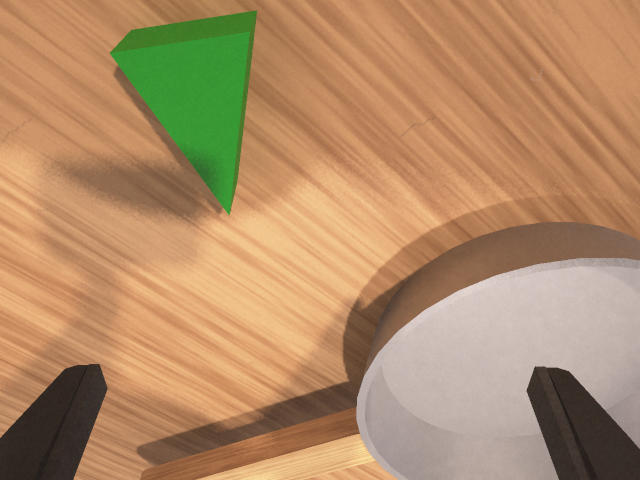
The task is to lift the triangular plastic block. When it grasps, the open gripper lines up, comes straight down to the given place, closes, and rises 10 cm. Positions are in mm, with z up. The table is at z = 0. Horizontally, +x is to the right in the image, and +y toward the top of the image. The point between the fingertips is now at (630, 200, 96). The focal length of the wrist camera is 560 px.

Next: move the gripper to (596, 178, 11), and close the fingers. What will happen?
The fingers miss it, and close on air.

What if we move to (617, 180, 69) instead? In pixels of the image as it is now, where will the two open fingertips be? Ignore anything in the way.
(105, 345) and (437, 347)

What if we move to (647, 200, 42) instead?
(222, 229) and (534, 231)

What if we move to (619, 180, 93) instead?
(82, 423) and (462, 424)

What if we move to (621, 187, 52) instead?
(132, 286) and (445, 288)

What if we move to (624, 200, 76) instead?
(106, 309) and (480, 311)

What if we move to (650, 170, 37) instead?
(240, 295) and (515, 296)

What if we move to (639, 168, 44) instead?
(206, 314) and (487, 315)
